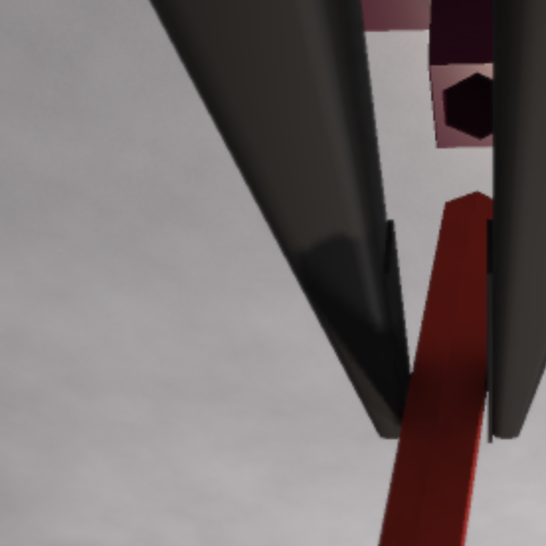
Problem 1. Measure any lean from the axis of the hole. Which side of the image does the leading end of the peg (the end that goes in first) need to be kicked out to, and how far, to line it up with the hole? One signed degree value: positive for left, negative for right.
6.6°

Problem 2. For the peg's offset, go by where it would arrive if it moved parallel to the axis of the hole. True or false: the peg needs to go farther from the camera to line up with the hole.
True

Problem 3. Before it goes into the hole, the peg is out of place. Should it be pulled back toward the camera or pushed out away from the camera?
Pushed out
